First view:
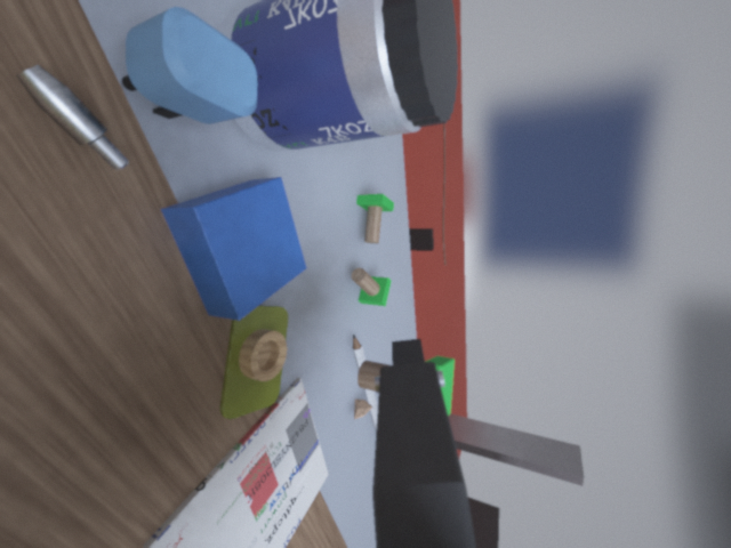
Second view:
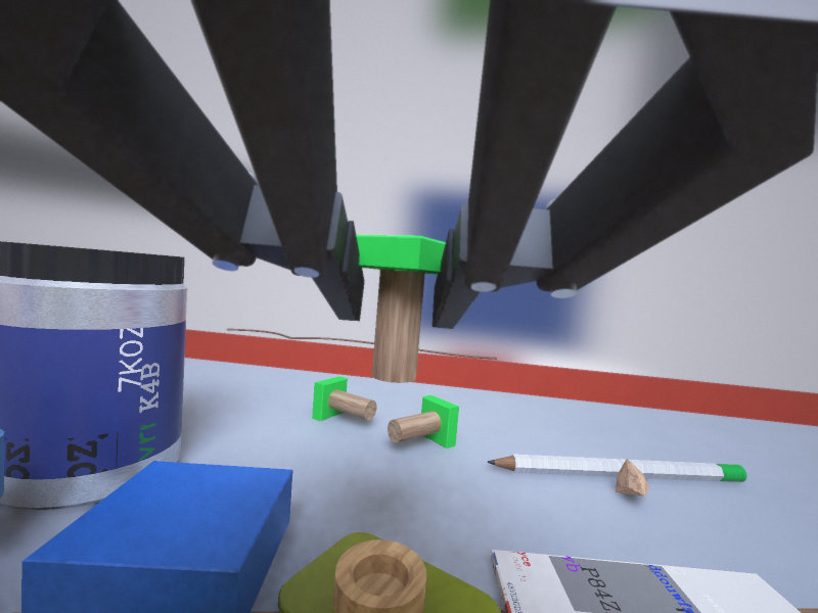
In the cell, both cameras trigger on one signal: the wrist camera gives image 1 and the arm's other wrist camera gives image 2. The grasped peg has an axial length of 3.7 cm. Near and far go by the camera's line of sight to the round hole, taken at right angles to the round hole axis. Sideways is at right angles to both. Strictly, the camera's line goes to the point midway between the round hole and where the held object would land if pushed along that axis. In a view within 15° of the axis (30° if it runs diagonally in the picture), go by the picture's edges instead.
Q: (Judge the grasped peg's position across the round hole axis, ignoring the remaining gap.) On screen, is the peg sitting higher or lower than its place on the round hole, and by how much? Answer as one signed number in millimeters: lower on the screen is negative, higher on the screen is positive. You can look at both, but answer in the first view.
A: +1.2 mm
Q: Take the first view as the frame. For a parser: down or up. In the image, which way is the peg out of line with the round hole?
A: up
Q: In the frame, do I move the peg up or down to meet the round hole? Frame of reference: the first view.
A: down
